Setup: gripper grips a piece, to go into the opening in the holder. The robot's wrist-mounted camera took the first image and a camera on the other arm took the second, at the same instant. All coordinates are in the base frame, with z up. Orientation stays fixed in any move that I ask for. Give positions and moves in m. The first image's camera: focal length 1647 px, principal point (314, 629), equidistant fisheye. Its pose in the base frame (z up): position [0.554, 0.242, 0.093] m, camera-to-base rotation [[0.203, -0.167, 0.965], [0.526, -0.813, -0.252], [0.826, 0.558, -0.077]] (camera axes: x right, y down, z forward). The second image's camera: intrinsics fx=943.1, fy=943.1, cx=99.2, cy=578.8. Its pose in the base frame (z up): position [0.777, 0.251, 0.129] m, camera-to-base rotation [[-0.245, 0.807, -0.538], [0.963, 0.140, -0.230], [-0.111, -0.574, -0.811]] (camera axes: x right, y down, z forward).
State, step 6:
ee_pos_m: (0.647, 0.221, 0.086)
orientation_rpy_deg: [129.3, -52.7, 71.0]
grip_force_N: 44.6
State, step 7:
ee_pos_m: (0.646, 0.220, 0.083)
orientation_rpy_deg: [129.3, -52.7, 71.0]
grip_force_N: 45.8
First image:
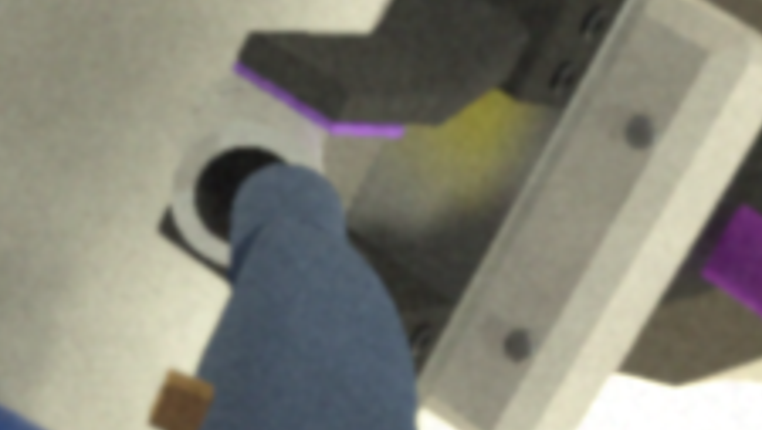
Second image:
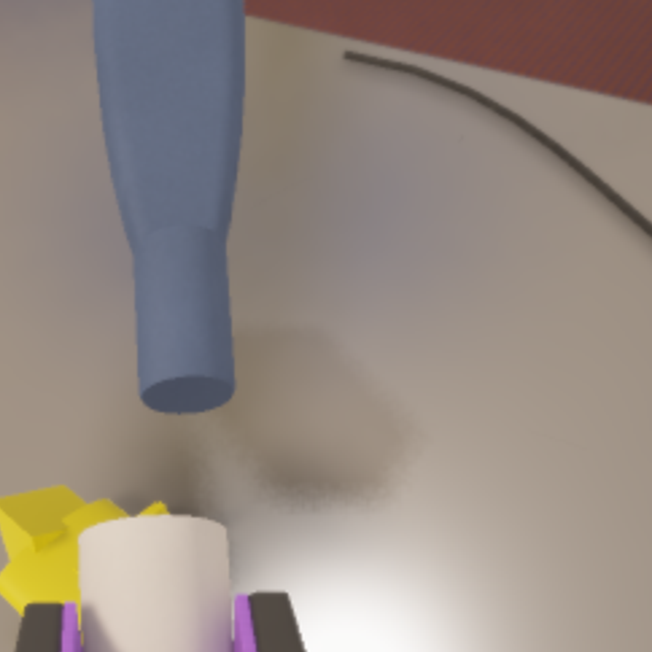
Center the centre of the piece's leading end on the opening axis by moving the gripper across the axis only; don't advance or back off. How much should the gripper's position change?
(0.000, -0.005, -0.002)
